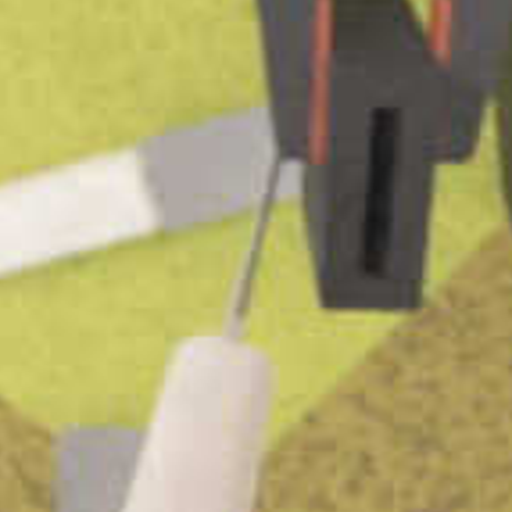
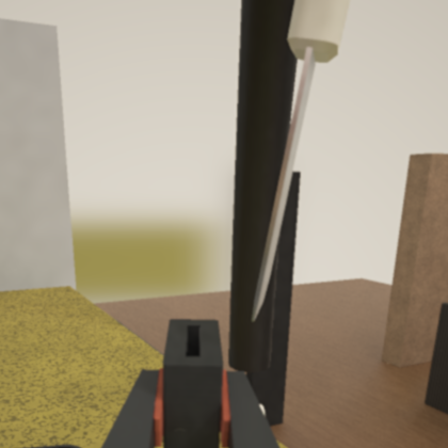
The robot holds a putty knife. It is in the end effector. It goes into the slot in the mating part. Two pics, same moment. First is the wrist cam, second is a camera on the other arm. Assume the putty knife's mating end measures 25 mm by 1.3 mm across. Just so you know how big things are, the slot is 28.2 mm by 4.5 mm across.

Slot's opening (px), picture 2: [193, 339]
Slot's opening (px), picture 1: [379, 194]
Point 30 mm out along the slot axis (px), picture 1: [401, 266]
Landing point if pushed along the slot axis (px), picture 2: [255, 340]
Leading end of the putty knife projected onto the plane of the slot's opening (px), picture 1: [256, 194]
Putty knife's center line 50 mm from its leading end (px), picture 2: [294, 136]
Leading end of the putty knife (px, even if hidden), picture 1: [259, 217]
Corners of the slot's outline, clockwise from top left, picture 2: [187, 325], [200, 325], [200, 356], [185, 356]
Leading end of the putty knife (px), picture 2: [257, 310]
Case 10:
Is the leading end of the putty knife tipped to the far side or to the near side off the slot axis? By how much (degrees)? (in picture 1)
Far side, 3 deg
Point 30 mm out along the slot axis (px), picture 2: [195, 244]
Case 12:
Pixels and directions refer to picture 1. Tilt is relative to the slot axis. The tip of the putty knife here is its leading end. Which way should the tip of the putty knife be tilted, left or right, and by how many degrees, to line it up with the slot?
Left, 7 degrees
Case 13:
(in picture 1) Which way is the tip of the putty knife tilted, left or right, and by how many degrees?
Right, 7 degrees
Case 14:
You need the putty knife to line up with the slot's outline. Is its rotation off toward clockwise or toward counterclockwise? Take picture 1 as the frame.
It's off toward clockwise.
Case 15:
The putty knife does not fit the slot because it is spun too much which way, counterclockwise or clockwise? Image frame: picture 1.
clockwise
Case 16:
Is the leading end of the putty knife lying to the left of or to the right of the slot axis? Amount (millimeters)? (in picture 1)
Left, 19.2 mm
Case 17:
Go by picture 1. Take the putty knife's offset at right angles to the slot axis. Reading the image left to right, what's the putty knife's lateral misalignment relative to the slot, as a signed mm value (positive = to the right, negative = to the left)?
-19.2 mm
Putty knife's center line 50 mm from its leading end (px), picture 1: [227, 346]
